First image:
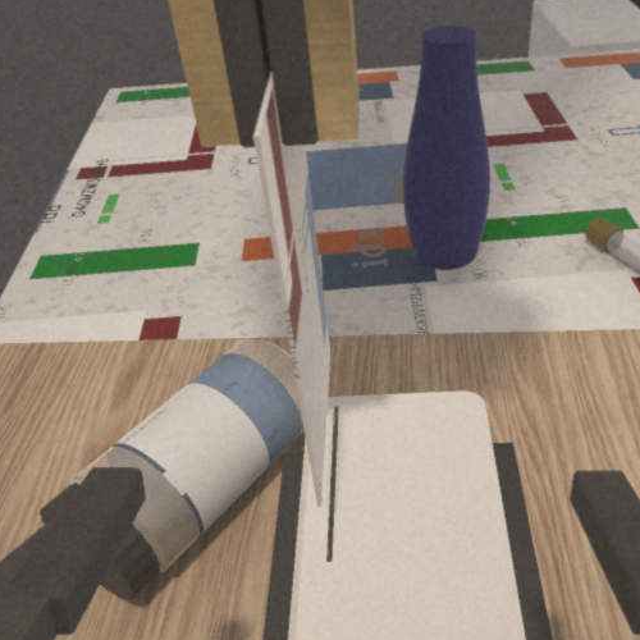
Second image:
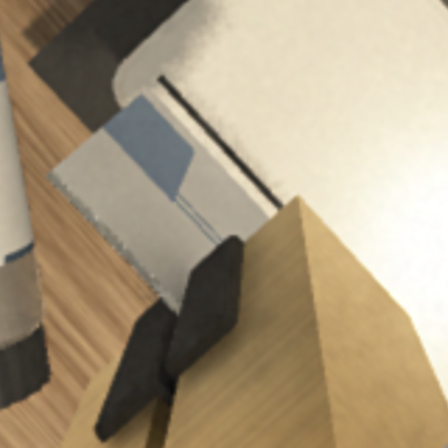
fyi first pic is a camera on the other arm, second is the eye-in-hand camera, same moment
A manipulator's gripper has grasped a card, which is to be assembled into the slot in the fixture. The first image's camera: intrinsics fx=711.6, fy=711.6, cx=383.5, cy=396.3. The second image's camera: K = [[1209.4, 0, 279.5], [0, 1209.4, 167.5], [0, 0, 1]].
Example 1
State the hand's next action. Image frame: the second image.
It's lined up and straight, so slide it straight in.
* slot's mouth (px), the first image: (333, 476)
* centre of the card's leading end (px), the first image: (324, 421)
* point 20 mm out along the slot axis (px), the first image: (325, 425)
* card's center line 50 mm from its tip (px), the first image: (300, 250)
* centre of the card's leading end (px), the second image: (263, 214)
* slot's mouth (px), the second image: (265, 191)
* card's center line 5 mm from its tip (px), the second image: (263, 220)
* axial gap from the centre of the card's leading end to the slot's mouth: 21.4 mm
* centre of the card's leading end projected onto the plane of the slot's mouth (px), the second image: (264, 191)
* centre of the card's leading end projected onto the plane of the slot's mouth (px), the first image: (332, 475)
